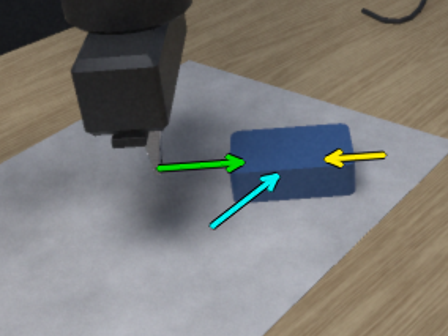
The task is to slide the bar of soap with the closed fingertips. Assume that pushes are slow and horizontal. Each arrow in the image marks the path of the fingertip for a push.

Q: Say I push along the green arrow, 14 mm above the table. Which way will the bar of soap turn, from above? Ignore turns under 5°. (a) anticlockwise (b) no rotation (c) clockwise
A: b
